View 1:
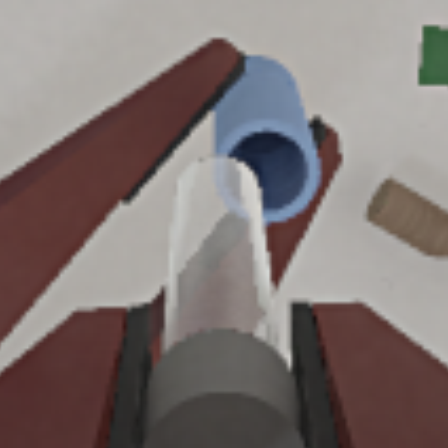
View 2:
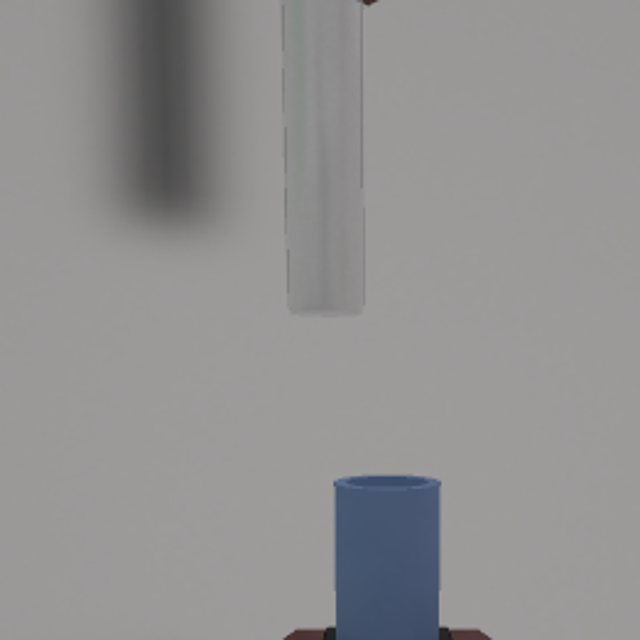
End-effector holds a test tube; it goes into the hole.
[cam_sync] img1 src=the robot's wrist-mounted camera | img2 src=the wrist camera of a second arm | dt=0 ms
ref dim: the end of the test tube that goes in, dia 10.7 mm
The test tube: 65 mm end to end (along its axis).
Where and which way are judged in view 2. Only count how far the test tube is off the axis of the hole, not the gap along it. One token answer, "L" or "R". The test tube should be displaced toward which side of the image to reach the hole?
R

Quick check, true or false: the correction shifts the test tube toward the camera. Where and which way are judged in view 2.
False

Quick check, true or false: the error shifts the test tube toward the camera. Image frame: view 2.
True

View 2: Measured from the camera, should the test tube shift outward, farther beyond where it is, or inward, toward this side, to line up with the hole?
Outward
